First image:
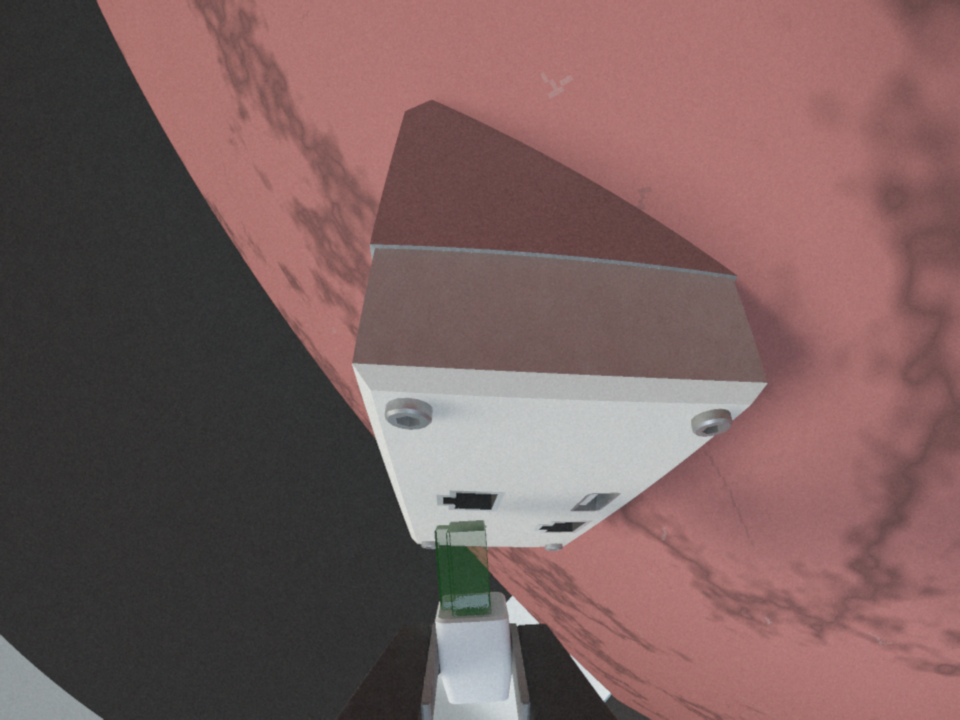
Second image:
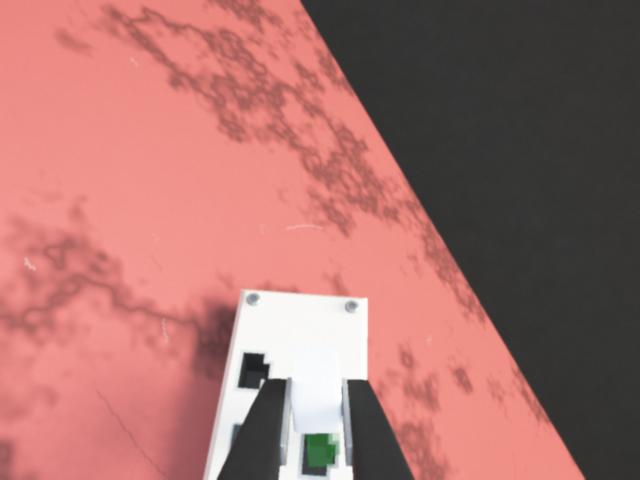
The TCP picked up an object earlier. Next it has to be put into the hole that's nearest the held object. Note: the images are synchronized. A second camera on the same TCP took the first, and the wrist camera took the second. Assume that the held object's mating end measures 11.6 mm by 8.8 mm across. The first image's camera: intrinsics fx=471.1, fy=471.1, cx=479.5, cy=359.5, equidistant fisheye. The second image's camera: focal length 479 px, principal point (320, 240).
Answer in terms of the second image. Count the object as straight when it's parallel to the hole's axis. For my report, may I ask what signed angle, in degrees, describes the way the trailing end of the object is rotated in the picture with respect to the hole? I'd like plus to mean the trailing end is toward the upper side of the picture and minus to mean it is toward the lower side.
+21°
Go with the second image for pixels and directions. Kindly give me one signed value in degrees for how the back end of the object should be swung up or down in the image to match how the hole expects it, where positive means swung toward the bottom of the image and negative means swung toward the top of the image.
+21°
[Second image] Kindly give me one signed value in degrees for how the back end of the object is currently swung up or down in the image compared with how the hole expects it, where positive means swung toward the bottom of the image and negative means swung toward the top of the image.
-21°
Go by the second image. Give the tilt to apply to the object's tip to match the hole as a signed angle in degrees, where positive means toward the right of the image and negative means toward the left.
-5°
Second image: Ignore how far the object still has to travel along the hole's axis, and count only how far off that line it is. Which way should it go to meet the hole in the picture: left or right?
Left
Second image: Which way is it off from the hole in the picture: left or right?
Right
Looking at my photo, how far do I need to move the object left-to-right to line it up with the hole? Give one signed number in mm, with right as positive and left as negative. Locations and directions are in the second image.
-1.4 mm
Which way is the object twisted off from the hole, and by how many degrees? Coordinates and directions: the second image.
Counterclockwise, 4°
